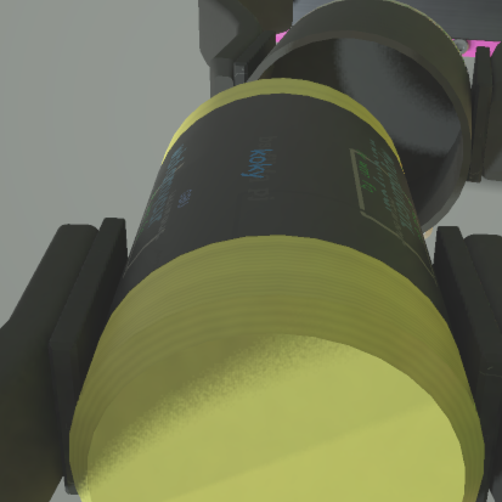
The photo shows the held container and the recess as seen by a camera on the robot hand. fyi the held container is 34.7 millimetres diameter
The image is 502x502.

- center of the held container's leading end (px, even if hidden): (281, 186)
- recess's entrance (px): (347, 146)
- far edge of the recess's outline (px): (307, 233)
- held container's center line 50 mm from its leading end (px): (275, 464)
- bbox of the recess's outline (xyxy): [240, 38, 463, 244]
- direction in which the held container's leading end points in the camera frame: [0.03, -0.38, 0.93]
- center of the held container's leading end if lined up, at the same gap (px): (332, 187)
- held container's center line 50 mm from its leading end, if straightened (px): (149, 446)
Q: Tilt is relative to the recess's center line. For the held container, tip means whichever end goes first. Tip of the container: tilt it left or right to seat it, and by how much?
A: Right by 12°
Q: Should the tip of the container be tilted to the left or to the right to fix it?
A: The tip should be tilted to the right.
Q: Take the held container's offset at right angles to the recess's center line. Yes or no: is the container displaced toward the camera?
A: No
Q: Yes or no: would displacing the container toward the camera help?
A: Yes
